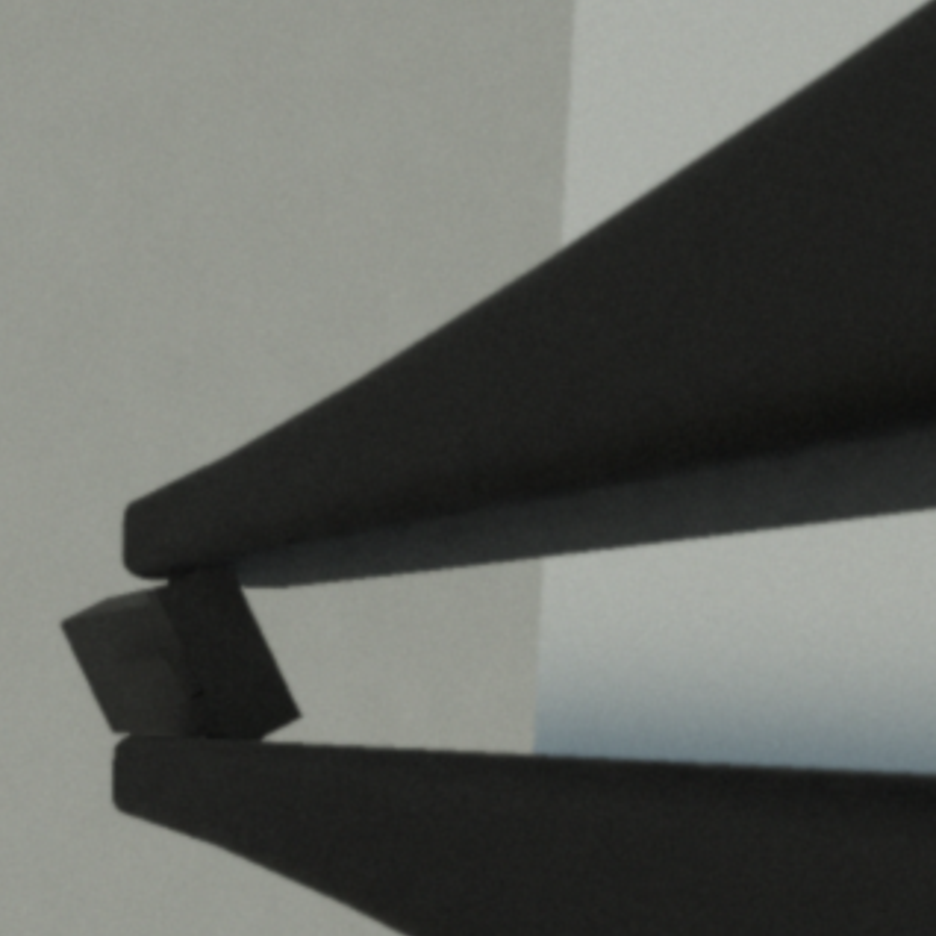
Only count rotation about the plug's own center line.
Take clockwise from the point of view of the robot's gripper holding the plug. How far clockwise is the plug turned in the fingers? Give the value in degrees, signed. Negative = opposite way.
-29
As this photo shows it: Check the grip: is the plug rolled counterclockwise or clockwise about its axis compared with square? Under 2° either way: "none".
Counterclockwise
